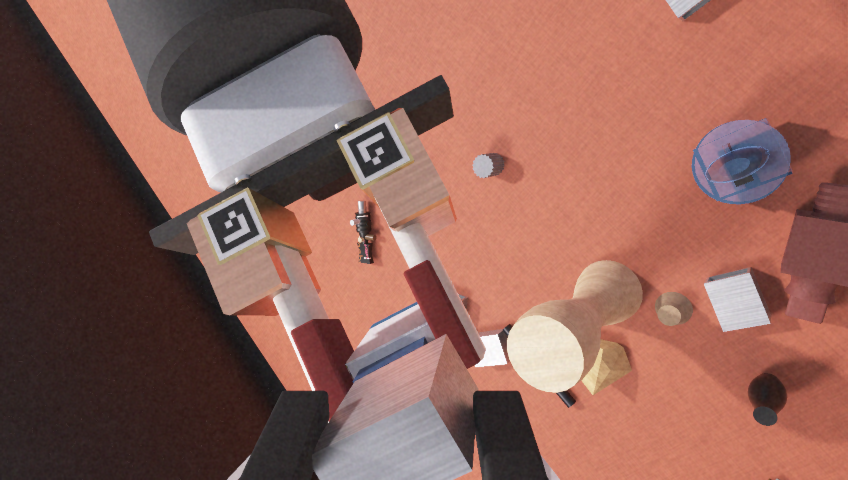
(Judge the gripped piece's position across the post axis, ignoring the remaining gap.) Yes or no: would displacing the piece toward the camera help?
No

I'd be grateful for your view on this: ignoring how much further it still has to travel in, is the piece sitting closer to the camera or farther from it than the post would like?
closer

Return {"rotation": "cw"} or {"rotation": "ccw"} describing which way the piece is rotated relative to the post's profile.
{"rotation": "ccw"}

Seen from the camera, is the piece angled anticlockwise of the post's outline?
Yes

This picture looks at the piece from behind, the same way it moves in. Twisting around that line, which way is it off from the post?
Counterclockwise.

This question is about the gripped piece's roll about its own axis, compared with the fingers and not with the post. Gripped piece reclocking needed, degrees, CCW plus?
-30°

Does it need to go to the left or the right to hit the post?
left

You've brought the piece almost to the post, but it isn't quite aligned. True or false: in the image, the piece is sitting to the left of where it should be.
False

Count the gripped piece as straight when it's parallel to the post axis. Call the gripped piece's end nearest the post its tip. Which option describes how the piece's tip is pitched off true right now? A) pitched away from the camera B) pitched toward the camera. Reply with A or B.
B

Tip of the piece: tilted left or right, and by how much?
Right by 4°

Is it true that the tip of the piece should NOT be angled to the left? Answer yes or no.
no
